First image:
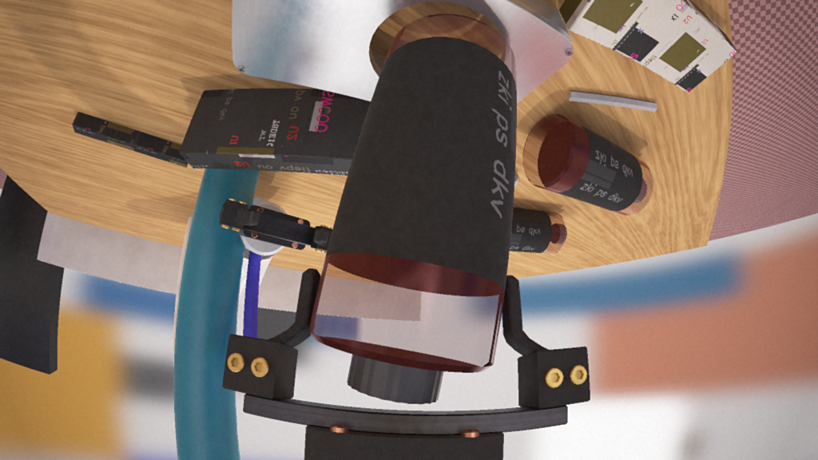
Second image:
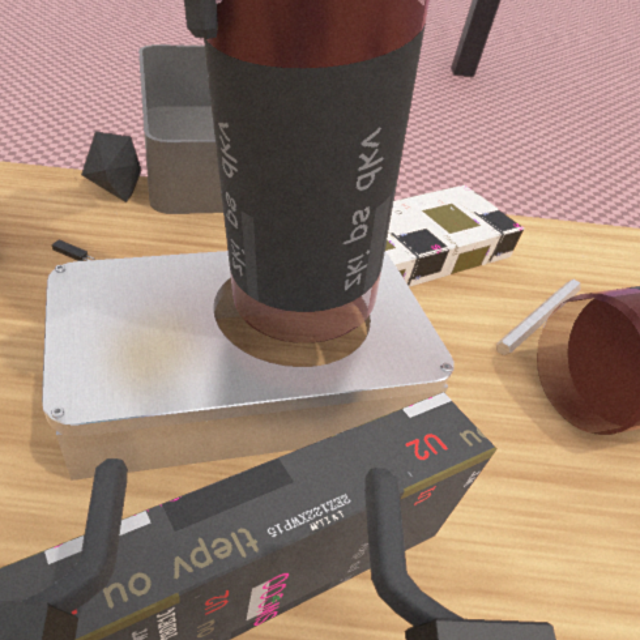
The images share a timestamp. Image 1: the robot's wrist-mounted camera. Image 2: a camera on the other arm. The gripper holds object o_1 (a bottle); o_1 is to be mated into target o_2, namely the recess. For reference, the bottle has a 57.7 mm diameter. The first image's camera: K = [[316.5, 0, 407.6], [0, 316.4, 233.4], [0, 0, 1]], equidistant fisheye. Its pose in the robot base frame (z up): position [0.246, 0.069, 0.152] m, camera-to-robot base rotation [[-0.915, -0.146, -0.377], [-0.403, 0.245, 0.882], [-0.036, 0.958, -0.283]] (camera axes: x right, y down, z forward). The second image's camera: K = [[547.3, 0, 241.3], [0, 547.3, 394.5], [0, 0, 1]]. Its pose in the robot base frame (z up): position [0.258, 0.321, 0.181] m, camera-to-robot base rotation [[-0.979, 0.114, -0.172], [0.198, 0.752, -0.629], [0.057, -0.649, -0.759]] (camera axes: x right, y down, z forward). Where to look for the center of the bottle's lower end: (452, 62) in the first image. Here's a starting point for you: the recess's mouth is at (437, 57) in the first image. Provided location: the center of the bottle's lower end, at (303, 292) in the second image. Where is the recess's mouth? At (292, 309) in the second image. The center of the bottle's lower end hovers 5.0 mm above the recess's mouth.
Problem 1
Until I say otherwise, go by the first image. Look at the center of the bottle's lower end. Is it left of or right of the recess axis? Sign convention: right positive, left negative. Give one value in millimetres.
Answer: +6.7

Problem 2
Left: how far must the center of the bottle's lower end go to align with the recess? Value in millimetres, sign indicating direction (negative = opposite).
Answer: +6.7

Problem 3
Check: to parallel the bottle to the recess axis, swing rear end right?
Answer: Yes

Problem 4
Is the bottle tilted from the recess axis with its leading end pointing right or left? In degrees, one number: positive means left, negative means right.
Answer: -8

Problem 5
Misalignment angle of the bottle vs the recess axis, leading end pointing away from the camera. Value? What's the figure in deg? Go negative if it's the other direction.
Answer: +1

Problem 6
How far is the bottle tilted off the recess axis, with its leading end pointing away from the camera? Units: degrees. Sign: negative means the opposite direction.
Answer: +1
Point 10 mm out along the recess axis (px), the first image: (437, 71)
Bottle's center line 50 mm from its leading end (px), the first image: (437, 151)
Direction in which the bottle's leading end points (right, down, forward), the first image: [0.19, -0.94, 0.28]
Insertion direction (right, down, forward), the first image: [0.04, -0.96, 0.28]
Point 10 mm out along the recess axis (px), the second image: (295, 290)
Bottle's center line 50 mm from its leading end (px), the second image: (307, 182)
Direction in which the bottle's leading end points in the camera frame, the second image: [0.07, 0.59, 0.81]
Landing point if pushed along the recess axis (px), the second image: (302, 302)
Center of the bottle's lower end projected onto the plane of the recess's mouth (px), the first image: (451, 55)

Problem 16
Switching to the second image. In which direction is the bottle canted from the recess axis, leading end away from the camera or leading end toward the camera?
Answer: Away
